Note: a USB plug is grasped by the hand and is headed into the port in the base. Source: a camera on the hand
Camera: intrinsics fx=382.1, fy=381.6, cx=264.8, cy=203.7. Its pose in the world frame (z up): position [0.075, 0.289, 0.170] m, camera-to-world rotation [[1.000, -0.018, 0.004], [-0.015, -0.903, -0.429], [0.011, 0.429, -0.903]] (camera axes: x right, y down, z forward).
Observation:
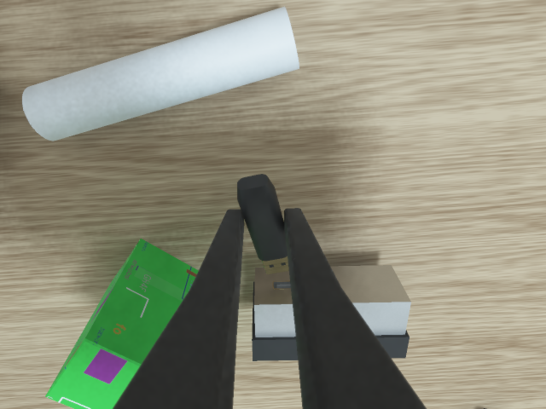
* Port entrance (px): [287, 284]
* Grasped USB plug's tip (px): [279, 268]
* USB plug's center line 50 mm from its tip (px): [253, 186]
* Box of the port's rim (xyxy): [273, 281, 301, 288]
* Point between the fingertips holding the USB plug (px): [264, 217]
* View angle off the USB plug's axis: 39°
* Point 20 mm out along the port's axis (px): [287, 247]
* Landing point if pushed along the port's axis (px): [279, 283]
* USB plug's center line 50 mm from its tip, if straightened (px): [279, 164]

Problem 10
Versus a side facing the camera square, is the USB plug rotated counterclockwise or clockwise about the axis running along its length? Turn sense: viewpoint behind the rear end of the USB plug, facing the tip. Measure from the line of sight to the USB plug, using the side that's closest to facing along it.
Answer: Clockwise

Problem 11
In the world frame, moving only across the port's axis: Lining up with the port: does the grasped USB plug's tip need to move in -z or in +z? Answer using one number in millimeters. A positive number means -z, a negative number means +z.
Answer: -1.5

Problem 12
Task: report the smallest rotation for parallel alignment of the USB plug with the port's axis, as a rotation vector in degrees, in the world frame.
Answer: [-17, 0, -12]

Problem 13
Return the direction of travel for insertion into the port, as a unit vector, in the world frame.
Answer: [0.00, -1.00, 0.00]

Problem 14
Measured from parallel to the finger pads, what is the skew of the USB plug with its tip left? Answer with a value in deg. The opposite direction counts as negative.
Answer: -12

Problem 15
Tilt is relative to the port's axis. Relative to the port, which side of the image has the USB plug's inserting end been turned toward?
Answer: Right

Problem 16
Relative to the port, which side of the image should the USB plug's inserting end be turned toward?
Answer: Left

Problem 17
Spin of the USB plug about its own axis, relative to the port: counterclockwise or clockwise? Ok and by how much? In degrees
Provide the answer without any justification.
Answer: 0°

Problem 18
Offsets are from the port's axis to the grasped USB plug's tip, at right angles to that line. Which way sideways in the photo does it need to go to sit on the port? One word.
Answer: right

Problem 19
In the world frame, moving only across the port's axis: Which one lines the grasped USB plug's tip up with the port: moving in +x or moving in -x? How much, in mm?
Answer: +x, 3.5 mm

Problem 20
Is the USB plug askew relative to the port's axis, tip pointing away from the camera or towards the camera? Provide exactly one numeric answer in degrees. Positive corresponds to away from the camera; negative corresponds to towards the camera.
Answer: 18

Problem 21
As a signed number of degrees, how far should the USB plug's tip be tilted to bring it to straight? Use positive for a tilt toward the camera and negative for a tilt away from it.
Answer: +18°

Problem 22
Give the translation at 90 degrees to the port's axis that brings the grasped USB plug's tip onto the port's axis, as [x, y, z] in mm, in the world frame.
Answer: [3.5, 0.0, 1.5]
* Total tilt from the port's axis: 21°
